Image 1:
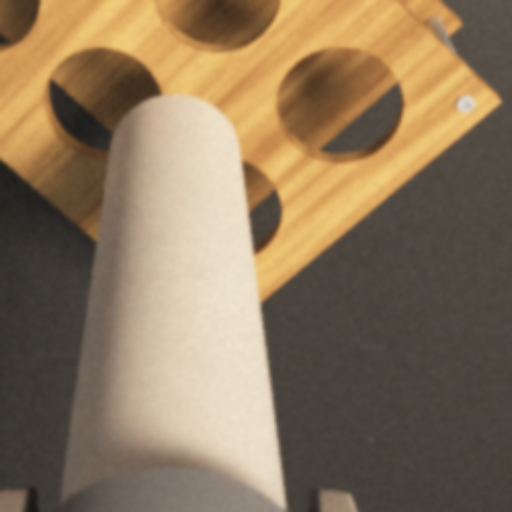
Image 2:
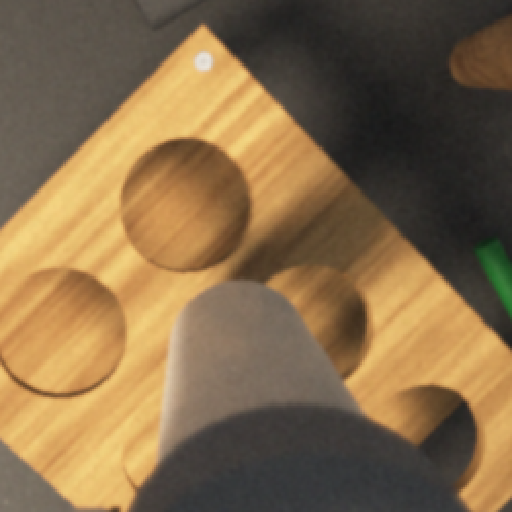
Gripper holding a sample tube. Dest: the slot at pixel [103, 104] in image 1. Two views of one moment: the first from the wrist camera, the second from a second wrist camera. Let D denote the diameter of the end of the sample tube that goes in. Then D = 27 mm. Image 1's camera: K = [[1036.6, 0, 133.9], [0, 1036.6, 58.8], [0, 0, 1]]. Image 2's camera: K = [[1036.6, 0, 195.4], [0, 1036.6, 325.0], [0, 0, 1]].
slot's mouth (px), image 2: (309, 329)
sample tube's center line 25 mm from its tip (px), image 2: (245, 375)
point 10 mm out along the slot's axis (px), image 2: (319, 338)
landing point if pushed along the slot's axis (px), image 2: (223, 327)
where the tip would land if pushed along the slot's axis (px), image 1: (185, 109)
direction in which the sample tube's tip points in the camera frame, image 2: [0.00, -0.16, 0.99]
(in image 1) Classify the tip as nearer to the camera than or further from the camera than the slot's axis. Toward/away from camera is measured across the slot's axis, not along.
nearer
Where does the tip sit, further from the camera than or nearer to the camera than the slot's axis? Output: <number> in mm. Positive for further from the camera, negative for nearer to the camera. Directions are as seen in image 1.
-5.8
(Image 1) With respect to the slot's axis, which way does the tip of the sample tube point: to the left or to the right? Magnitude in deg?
5.5° left
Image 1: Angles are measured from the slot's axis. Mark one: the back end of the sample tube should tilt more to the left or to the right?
left
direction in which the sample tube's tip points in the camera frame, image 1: [0.04, -0.34, 0.94]
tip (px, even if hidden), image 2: (238, 348)
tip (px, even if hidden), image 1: (174, 152)
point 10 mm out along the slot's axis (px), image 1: (96, 121)
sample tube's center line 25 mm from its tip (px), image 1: (174, 209)
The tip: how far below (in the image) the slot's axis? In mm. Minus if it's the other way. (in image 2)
-1.0
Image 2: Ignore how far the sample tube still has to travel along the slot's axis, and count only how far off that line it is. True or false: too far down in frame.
False
